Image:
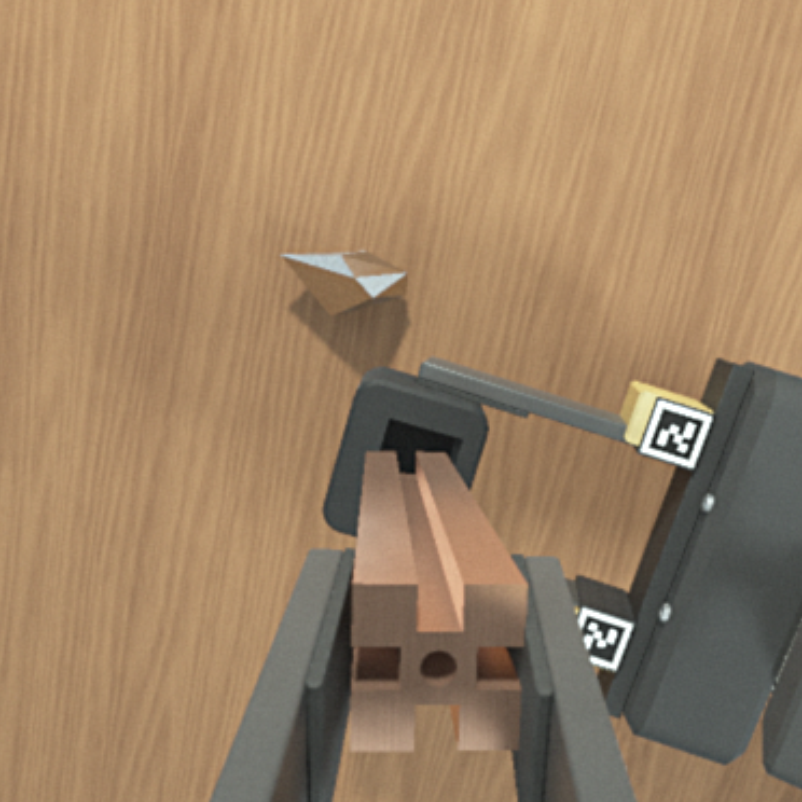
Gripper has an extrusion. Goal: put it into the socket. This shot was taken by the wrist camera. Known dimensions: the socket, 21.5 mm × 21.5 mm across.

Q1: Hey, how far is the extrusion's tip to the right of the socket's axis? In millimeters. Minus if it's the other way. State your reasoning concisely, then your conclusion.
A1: Leading end at (404, 490), socket at (415, 464)
Gap along the axis ≈ 22.4 mm
Pushed straight in, it lands at (406, 468)
Its miss has a component of 8.9 px to the left
Scale that way ≈ 3.56 px/mm
Offset = 8.9 / 3.56 = 2.5 mm
Final answer: -2.5
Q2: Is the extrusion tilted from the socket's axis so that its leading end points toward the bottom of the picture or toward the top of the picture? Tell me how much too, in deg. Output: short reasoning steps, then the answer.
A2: Leading end at (404, 490)
50 mm back along its center line: (413, 537)
If it were straight, that would be at (399, 563)
The difference has a component of 26.1 px toward the top of the picture
At about 4.87 px/mm, that's 26.1 / 4.87 = 5.4 mm
Its rear end leans asin(5.4 / 50) = 6° that way, so its leading end points toward the bottom of the picture
Final answer: down, 6°
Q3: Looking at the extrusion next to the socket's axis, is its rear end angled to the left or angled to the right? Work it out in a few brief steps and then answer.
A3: Leading end at (404, 490)
50 mm back along its center line: (413, 537)
If it were straight, that would be at (399, 563)
The difference has a component of 14.2 px to the right
At about 5.16 px/mm, that's 14.2 / 5.16 = 2.8 mm
Its rear end leans asin(2.8 / 50) = 3° that way, so its leading end points to the left
Final answer: right
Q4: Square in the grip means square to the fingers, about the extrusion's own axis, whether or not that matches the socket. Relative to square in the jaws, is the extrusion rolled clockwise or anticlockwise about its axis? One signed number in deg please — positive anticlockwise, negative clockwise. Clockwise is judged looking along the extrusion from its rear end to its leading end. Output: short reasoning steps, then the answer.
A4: Across its leading end, its midline runs from (365, 490) to (444, 491)
Square in the fingers, that would run from (365, 490) to (444, 491)
So it's rolled about 0°
Final answer: 0
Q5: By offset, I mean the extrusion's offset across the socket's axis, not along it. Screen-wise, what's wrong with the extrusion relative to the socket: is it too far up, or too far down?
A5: It's too far down on the screen.
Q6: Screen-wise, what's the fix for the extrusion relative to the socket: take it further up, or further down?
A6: Take it further up on the screen.
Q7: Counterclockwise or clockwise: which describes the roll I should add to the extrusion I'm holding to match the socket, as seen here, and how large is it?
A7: Clockwise, 15°.
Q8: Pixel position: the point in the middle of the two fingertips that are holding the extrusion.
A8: (431, 615)
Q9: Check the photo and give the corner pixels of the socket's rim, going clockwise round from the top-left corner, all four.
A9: (389, 417), (463, 439), (441, 509), (368, 489)
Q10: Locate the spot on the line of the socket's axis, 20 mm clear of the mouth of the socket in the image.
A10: (414, 484)
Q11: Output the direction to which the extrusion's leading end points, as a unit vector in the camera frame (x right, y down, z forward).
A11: [-0.07, -0.12, 0.99]
